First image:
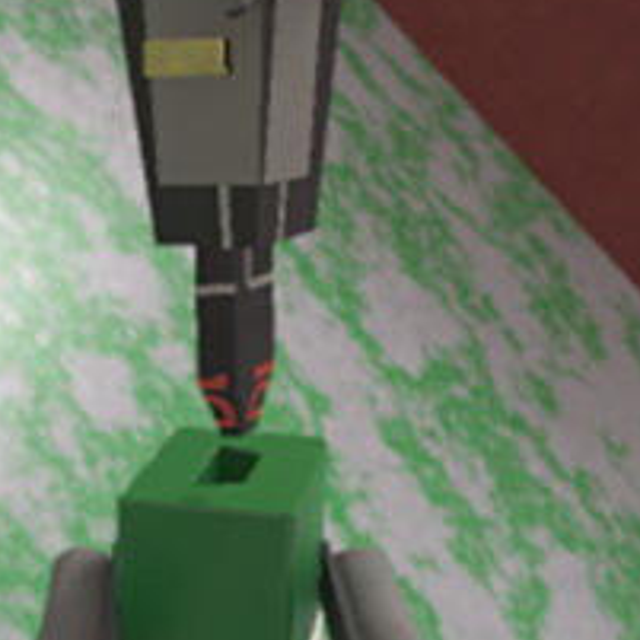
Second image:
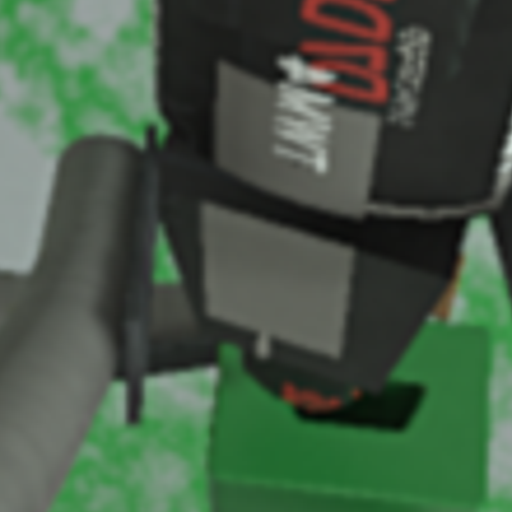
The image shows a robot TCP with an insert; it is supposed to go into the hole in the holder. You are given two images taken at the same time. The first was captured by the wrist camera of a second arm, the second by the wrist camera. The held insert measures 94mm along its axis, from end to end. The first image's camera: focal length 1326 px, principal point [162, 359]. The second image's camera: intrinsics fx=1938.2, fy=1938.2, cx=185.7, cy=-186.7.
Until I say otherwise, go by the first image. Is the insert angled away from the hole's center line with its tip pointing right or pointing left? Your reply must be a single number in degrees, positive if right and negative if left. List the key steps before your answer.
Tip at [240, 432]
30 mm back along its center line: [236, 132]
If it were straight, that would be at [248, 132]
The difference has a component of 11.7 px left
At about 10.4 px/mm, that's 11.7 / 10.4 = 1.1 mm
Its tail end leans asin(1.1 / 30) = 2° that way, so its tip points right
Answer: 2
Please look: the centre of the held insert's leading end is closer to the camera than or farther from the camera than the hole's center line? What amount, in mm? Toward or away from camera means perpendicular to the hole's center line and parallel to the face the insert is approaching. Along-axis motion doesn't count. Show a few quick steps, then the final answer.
The first image: tip at [240, 432], hole at [229, 465]
The second image: tip at [296, 396], hole at [352, 399]
Let g be the gap along the axis, d the offset away from the first image's camera, and s the offset to the right in the first image
s ≈ 1.1 mm
In the first image it looks 3.4 mm out along the axis: 0.95 g + 0.31 d = 3.4
In the second image it looks -5.2 mm across the axis (right is positive): 0.97 d + 0.23 s = -5.2
Solving: g = 5.4 mm, d = -5.6 mm
Answer: 5.6 mm closer
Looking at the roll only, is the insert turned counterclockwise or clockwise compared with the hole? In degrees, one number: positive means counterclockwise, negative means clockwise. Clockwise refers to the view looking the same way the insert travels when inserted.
-12
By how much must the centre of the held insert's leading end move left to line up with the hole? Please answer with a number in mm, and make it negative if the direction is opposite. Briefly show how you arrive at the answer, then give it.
Tip at [240, 432], hole at [229, 465]
Gap along the axis ≈ 5.4 mm
Pushed straight in, it lands at [239, 483]
Its miss has a component of 10.6 px right
Scale that way ≈ 9.6 px/mm
Offset = 10.6 / 9.6 = 1.1 mm
Answer: 1.1
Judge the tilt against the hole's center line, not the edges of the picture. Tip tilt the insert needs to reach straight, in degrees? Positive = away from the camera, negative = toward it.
+2°
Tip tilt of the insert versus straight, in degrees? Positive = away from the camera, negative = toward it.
-2°
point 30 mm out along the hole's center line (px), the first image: [235, 182]
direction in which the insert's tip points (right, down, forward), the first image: [0.03, 0.98, 0.20]
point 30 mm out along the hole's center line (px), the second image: [366, 279]
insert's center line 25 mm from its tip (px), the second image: [309, 283]
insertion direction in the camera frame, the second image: [0.03, 0.58, 0.81]
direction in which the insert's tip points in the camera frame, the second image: [0.00, 0.62, 0.79]
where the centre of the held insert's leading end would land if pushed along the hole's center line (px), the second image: [295, 415]
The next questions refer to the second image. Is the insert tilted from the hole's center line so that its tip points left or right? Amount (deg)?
1° left
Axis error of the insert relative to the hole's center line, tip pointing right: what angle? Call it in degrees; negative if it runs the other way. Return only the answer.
-1
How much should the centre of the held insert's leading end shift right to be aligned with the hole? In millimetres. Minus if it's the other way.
5.3
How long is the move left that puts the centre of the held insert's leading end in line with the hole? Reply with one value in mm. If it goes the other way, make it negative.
-5.3
